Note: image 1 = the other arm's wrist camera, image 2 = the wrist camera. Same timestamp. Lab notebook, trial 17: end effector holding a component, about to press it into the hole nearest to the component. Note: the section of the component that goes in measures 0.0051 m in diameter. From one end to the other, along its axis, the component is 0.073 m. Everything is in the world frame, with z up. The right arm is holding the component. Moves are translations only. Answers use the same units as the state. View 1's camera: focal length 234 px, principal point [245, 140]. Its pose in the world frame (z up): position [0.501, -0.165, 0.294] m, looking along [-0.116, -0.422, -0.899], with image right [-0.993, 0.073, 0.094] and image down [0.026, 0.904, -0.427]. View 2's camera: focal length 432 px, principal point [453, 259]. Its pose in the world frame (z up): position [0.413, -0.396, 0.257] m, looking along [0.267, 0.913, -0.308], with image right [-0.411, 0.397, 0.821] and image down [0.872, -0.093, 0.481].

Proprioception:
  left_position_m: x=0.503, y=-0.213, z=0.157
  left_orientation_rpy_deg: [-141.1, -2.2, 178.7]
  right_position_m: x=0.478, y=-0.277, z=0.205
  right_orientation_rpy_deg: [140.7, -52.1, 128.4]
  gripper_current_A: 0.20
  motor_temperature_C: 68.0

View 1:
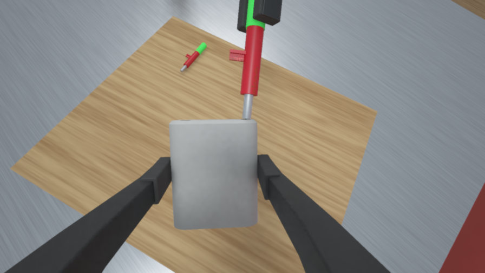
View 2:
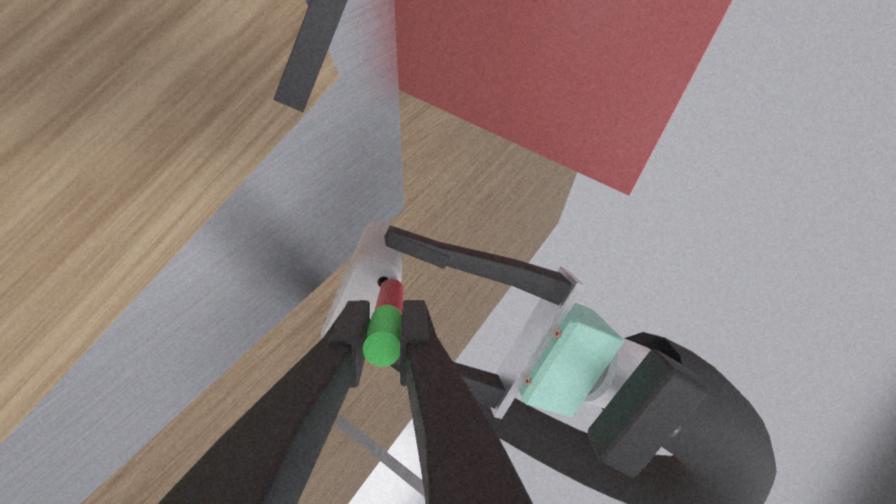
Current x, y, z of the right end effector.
x=0.478, y=-0.277, z=0.205
